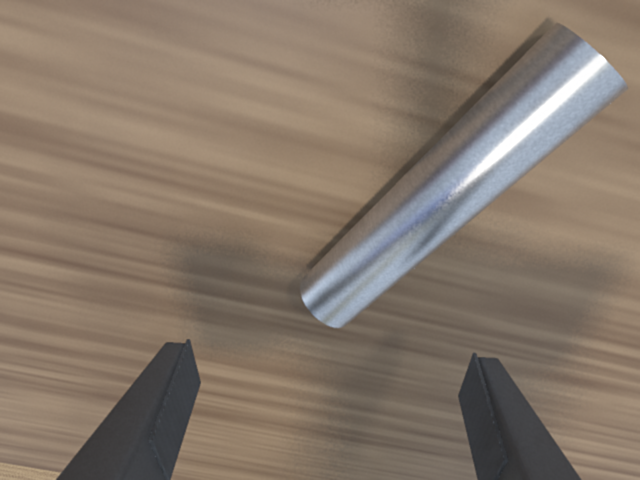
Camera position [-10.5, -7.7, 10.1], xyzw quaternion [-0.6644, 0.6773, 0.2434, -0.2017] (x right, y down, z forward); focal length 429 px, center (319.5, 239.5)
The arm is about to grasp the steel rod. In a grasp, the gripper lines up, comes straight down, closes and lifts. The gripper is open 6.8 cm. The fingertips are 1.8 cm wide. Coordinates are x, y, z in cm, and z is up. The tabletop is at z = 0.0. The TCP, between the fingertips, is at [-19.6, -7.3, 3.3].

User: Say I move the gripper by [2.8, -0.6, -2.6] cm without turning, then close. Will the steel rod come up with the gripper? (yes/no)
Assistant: yes
